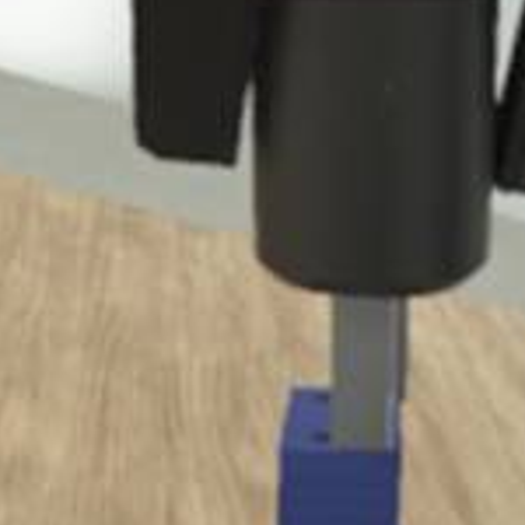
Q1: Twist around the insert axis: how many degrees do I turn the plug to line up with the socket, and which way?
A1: 9°, counterclockwise

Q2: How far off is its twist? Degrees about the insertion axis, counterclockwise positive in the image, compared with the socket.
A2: -9

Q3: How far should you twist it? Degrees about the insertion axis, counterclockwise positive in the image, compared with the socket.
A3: +9

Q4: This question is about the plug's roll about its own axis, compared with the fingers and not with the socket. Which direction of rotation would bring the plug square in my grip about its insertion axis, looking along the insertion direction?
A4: Counterclockwise

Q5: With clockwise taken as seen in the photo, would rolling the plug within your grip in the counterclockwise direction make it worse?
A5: No

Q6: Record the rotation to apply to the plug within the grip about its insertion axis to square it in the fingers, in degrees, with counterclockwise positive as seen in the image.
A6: +22°

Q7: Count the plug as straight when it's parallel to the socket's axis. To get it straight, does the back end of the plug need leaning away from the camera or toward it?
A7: Away from the camera

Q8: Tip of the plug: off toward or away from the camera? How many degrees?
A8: Away, 5°

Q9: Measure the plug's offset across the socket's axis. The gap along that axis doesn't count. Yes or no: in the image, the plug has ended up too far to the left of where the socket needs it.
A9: No

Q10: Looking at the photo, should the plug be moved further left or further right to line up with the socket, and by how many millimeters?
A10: Further left, 3 mm

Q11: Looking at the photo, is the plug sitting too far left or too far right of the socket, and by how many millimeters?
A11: Too far right, 3 mm

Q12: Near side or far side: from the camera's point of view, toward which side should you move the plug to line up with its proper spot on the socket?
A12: Far side
